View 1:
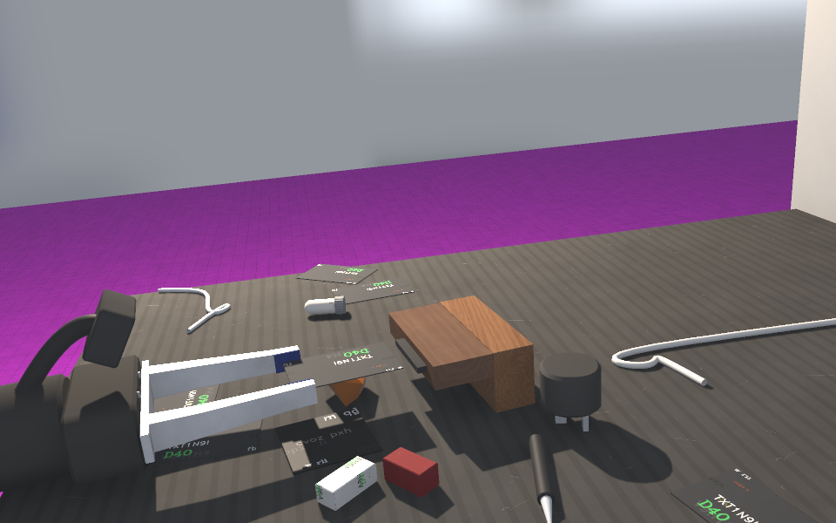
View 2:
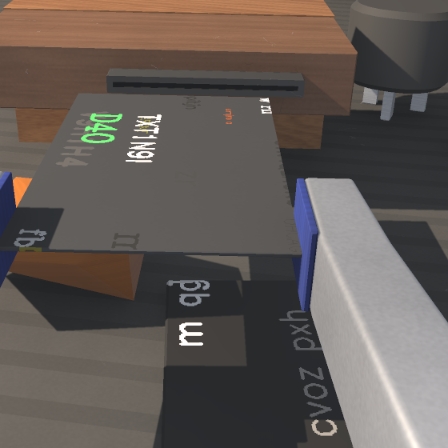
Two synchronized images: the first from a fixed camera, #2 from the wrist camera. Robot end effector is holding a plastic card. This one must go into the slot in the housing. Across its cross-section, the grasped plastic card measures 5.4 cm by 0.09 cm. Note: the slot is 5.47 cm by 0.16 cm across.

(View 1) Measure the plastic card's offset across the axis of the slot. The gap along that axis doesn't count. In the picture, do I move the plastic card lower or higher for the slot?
Move it lower in the picture.
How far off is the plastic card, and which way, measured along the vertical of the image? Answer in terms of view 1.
3 mm toward the top
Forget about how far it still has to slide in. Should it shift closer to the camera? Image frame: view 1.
Yes
